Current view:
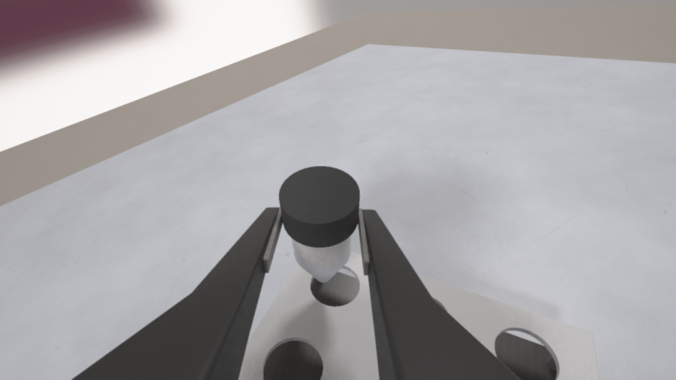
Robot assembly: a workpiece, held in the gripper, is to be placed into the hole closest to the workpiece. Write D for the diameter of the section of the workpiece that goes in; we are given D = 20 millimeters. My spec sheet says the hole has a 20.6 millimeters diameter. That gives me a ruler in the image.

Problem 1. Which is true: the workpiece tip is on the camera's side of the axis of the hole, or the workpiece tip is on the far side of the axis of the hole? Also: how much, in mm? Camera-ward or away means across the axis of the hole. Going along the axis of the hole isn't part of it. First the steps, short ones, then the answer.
Tip at x=323, y=276, hole at x=335, y=284
Gap along the axis ≈ 9.3 mm
Pushed straight in, it lands at x=324, y=290
Its miss has a component of 6.5 px towards the camera
Scale that way ≈ 2.1 px/mm
Offset = 6.5 / 2.1 = 3.1 mm
So: Camera's side, 3.1 mm
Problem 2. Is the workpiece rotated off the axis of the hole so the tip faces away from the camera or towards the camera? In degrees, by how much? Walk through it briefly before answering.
Tip at x=323, y=276
30 mm back along its center line: x=321, y=228
If it were straight, that would be at x=322, y=222
The difference has a component of 5.5 px towards the camera
At about 2.18 px/mm, that's 5.5 / 2.18 = 2.5 mm
Its rear end leans asin(2.5 / 30) = 5° that way, so its tip points away from the camera
So: Away, 5°
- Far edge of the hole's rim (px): x=334, y=264
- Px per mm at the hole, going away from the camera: 2.1
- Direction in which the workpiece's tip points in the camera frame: [0.02, 0.71, 0.70]
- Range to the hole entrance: 14.9 cm
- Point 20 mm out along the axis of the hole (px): x=335, y=252
